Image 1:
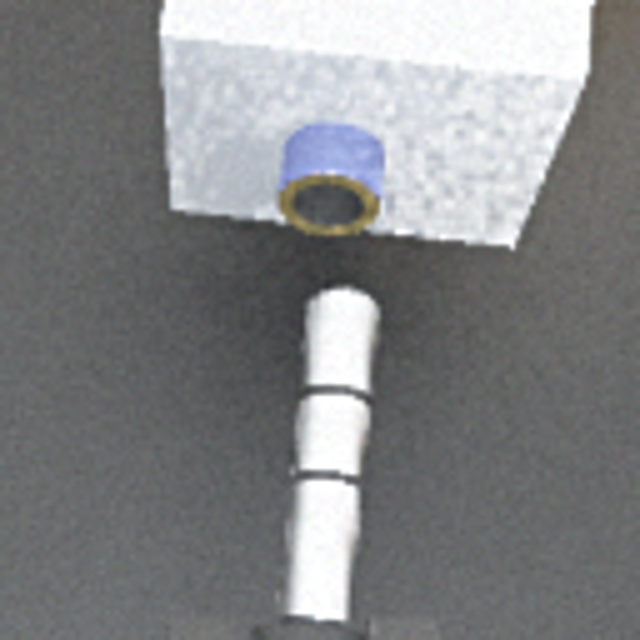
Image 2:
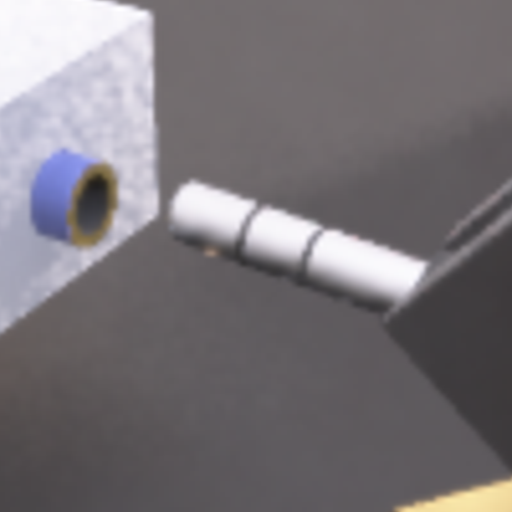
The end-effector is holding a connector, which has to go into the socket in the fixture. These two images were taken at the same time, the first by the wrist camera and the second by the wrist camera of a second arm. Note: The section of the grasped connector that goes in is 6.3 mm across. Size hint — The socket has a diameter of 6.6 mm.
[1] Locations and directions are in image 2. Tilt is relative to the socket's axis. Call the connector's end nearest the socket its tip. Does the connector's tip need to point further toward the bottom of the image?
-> Yes
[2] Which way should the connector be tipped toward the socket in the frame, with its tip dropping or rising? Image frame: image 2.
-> dropping
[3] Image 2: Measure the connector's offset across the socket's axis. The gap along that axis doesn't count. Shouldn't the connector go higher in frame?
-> No
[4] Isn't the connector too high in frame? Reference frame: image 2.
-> Yes
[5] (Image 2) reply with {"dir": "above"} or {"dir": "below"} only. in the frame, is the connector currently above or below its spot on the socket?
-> {"dir": "above"}
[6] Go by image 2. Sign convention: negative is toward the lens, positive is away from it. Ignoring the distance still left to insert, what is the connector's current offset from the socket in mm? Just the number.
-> 1
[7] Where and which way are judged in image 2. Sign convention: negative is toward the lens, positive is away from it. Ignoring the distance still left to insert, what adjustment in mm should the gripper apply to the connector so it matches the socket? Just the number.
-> -1
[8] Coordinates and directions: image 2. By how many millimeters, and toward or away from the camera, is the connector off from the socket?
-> 1 mm away from the camera.
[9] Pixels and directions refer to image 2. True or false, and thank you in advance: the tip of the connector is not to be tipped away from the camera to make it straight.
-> False
